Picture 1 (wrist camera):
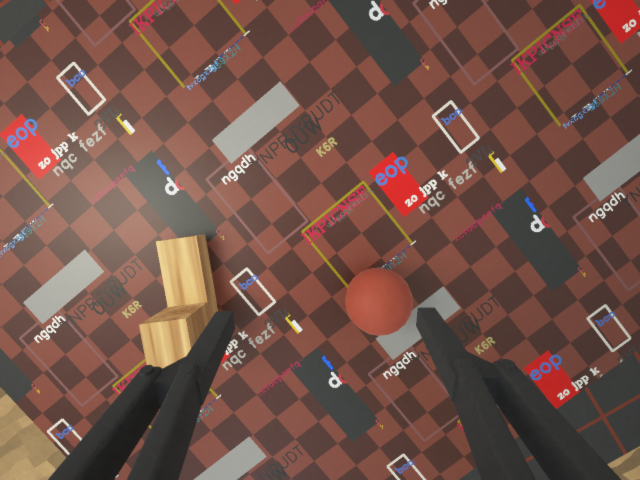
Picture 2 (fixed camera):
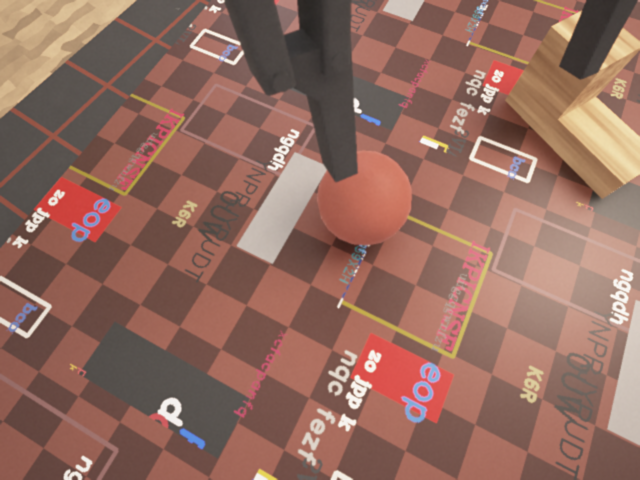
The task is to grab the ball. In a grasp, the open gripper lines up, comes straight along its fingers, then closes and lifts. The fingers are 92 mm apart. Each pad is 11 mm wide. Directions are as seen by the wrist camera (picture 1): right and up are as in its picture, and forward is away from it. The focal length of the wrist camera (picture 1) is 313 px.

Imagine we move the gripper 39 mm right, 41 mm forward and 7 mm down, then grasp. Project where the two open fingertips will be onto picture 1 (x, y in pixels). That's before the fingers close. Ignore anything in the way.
[313, 315] and [458, 312]

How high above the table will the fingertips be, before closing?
24 mm

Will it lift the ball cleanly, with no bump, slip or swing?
Yes.
